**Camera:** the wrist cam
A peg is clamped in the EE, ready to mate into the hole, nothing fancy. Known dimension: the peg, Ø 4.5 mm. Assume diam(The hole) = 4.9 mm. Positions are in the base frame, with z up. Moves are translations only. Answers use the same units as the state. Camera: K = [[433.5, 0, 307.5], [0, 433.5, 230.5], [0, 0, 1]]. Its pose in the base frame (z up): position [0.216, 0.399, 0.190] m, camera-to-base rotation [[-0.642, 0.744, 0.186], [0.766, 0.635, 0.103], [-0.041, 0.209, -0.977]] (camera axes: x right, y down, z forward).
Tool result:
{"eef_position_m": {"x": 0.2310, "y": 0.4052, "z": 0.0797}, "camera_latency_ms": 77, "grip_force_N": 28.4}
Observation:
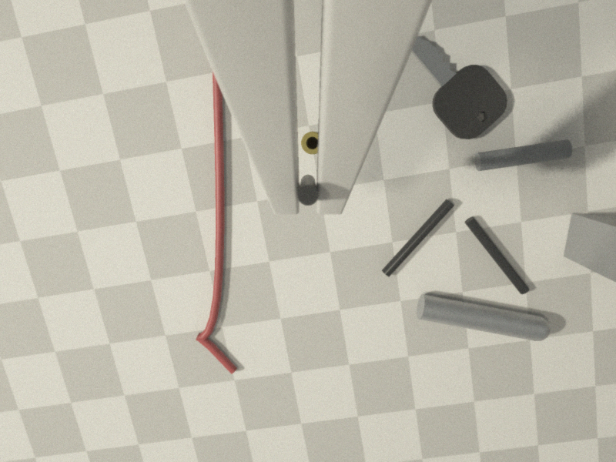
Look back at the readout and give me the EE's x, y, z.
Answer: {"x": 0.2310, "y": 0.4052, "z": 0.0797}
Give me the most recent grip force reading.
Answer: 28.4 N
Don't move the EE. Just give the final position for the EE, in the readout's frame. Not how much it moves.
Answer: {"x": 0.2310, "y": 0.4052, "z": 0.0797}
